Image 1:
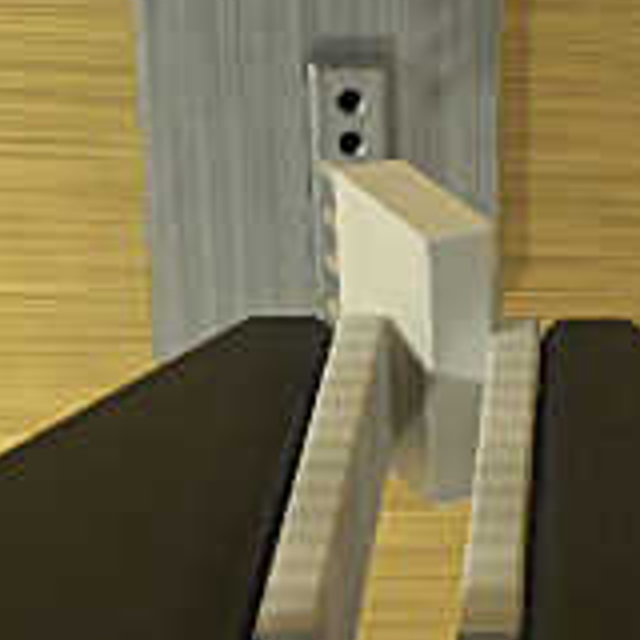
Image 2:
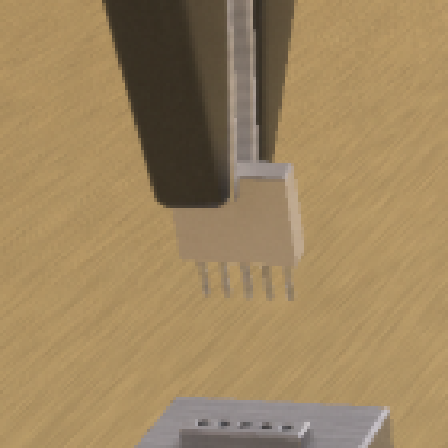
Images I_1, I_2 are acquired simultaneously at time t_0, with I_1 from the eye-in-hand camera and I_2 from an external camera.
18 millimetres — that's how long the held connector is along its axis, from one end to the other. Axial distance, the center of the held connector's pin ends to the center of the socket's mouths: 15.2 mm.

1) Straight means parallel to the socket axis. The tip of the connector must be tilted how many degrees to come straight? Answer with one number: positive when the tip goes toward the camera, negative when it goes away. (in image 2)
+13°
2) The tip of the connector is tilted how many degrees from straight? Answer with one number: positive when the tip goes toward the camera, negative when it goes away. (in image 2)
-13°
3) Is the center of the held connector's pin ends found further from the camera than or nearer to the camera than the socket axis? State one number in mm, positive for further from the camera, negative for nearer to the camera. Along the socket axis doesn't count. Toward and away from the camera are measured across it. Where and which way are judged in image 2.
2.3
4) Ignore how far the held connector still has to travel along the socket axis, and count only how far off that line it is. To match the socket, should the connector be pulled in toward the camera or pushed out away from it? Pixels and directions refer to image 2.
Pulled in
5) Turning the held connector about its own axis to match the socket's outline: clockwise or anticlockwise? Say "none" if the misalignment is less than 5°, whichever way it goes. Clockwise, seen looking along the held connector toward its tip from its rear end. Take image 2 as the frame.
none
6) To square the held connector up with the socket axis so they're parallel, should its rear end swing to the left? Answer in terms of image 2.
No
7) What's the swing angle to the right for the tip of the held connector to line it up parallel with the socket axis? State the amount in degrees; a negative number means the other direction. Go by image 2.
-3
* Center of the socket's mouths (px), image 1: (351, 185)
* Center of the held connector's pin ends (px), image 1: (334, 260)
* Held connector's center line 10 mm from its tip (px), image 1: (402, 319)
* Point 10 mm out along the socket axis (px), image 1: (374, 240)
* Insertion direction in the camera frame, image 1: [-0.22, -0.43, 0.88]
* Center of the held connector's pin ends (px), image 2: (249, 296)
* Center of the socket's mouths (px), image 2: (244, 424)
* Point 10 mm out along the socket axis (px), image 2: (237, 346)
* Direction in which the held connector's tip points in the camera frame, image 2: [0.03, 0.82, 0.57]
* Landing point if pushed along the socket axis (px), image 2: (259, 415)
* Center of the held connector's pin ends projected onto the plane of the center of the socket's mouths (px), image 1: (304, 173)
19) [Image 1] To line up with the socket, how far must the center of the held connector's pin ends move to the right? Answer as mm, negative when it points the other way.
2.4
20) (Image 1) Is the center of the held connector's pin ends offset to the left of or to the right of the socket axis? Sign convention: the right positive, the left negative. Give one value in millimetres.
-2.4
